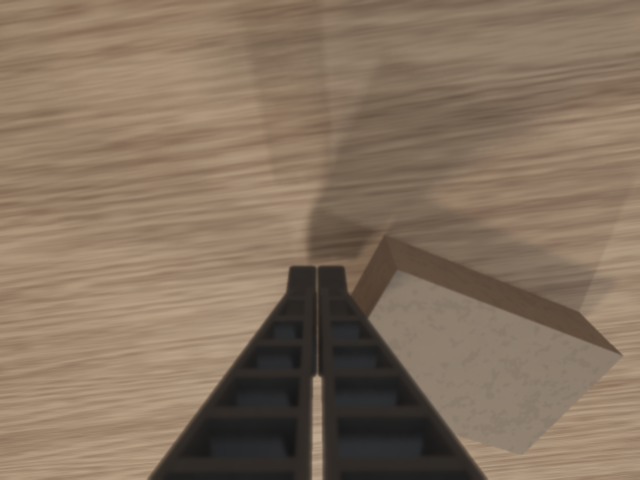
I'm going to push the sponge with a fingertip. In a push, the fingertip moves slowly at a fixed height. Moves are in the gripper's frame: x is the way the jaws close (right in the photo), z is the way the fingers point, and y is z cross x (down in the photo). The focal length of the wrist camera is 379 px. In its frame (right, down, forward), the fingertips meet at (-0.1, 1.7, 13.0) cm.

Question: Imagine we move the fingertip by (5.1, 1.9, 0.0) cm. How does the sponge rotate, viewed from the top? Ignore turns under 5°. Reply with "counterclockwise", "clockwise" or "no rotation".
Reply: clockwise

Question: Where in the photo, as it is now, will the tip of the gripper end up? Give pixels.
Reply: (457, 331)

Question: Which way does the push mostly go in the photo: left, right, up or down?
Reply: right

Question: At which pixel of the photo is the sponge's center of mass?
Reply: (457, 351)

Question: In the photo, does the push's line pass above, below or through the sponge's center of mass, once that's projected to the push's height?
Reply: Above it
